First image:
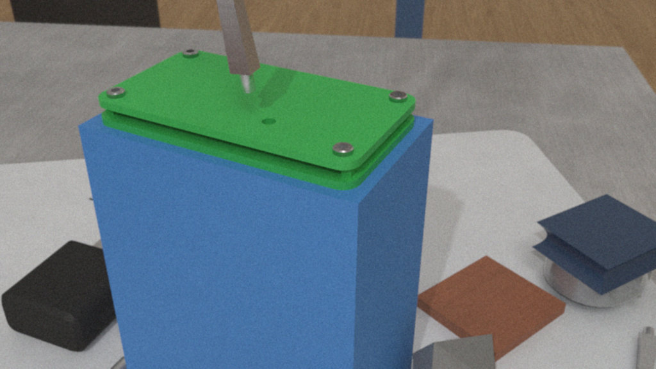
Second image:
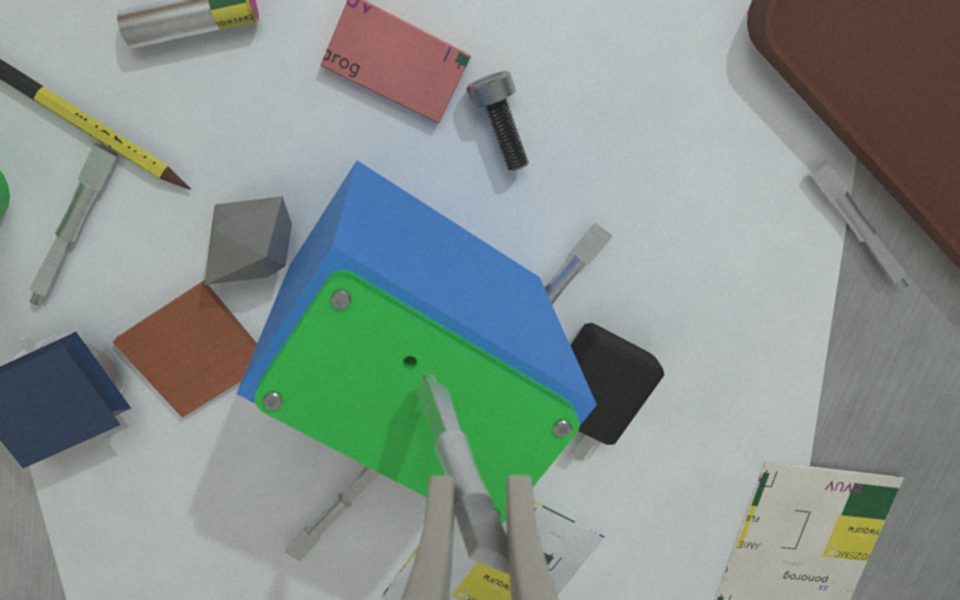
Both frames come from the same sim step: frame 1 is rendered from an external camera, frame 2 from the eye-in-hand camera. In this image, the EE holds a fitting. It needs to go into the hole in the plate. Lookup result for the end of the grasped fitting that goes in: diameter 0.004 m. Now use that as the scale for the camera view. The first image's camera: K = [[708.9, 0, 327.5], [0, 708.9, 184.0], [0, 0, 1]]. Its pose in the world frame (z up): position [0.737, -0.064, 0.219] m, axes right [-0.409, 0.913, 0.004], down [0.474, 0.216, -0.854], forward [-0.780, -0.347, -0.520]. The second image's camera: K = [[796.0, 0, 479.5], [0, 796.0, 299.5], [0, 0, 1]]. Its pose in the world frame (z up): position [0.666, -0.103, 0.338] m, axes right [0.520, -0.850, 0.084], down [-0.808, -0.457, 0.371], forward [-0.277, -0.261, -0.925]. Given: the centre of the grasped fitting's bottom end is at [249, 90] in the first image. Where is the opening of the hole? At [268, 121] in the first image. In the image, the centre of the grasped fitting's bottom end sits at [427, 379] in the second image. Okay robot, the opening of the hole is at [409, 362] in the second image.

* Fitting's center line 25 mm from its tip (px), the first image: [231, 4]
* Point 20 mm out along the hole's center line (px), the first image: [265, 56]
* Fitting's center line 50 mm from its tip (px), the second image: [464, 480]
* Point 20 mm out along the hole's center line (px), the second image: [410, 395]
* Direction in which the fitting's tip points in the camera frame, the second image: [-0.23, -0.37, 0.90]
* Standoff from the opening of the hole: 9.5 mm
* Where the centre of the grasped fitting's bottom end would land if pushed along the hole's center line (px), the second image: [427, 364]
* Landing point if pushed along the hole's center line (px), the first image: [251, 120]
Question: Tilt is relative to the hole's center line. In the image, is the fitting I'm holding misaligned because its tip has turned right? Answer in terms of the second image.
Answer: No
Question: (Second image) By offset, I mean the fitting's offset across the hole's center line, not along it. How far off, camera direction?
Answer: 0.9 mm too far from the camera.
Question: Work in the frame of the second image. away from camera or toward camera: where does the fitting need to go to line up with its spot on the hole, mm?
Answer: toward camera, 0.9 mm
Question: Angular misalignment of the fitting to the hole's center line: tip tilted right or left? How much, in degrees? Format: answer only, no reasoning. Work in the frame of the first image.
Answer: Right, 8 degrees
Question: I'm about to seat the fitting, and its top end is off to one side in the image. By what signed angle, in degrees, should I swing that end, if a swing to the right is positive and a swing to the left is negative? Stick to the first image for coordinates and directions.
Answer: 8°
